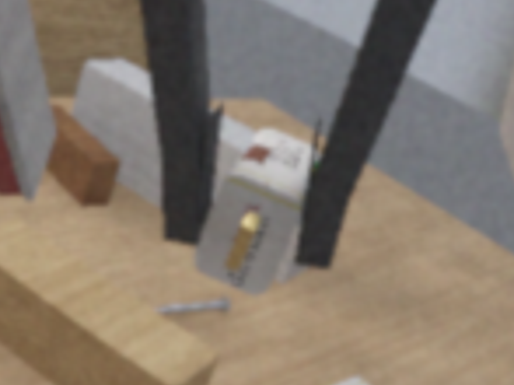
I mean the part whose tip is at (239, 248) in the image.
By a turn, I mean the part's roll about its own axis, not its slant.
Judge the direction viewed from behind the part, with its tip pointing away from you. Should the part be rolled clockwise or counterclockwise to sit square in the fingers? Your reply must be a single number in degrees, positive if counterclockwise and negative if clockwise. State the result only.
-14
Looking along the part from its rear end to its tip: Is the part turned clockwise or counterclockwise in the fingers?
counterclockwise
